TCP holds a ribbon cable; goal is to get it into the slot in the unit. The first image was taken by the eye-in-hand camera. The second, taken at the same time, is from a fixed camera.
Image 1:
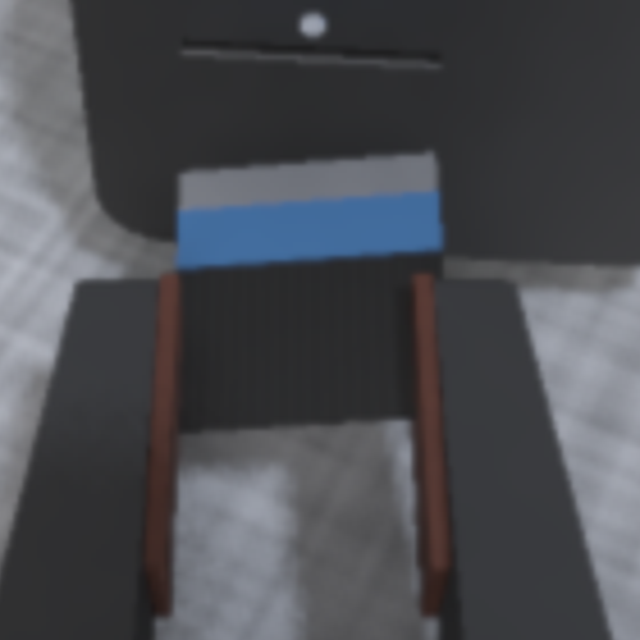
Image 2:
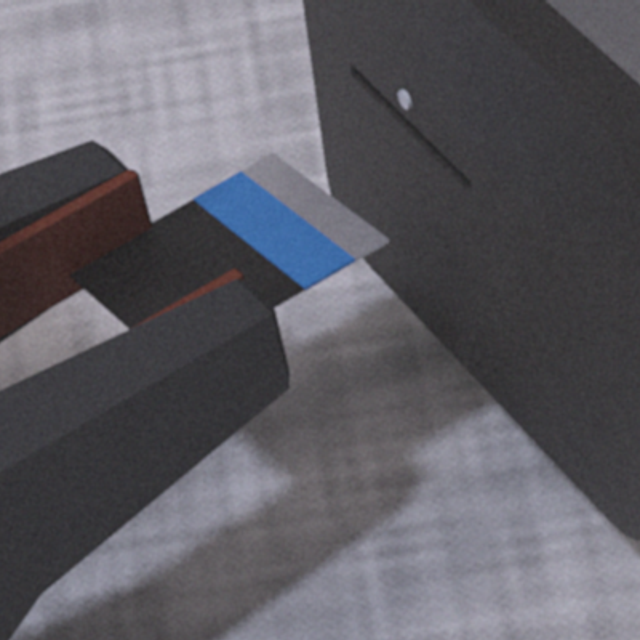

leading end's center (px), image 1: (307, 164)
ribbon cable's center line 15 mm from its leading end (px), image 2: (206, 267)
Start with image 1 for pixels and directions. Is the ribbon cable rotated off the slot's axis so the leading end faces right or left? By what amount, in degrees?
left, 3°
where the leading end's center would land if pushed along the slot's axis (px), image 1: (312, 82)
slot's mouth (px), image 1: (311, 53)
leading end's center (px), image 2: (329, 196)
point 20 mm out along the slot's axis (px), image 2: (237, 207)
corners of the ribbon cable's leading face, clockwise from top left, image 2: (275, 154), (385, 236), (386, 240), (276, 157)
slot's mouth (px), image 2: (409, 127)
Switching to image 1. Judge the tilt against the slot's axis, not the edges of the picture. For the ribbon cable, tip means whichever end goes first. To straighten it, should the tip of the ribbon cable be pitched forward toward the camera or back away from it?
The tip should be pitched back away from the camera.
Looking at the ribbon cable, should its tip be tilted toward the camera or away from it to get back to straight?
away
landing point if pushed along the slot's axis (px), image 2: (414, 156)
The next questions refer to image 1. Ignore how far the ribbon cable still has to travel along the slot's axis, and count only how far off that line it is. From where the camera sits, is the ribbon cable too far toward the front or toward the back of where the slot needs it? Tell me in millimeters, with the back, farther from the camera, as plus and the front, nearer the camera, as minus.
+3.6 mm
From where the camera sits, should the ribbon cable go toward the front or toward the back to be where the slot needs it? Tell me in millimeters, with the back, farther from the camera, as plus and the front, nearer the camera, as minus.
-3.6 mm
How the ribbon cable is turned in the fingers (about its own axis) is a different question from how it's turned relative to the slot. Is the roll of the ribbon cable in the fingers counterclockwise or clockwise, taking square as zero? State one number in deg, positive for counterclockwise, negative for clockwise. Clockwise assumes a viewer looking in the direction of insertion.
8
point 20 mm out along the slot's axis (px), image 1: (299, 228)
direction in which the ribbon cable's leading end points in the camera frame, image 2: [0.83, -0.50, 0.23]
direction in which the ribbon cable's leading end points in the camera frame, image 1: [-0.01, -0.81, 0.58]
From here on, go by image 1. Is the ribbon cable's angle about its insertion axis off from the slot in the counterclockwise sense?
Yes.
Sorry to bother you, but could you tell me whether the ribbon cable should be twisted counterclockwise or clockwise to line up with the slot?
Clockwise
